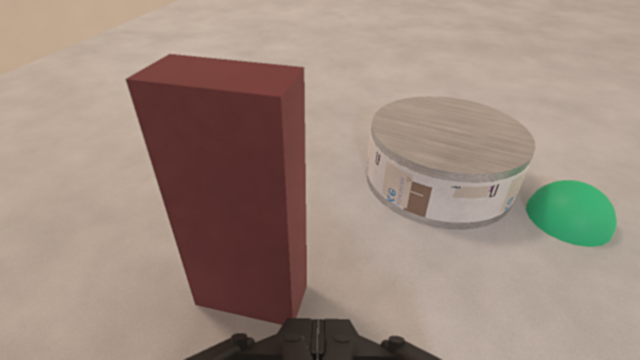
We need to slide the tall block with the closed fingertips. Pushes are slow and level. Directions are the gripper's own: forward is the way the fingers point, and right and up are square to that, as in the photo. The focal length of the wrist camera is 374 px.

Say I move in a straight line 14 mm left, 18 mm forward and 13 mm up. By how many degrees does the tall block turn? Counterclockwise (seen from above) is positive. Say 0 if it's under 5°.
20

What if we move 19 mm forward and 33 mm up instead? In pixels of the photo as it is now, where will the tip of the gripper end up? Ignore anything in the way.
[319, 244]
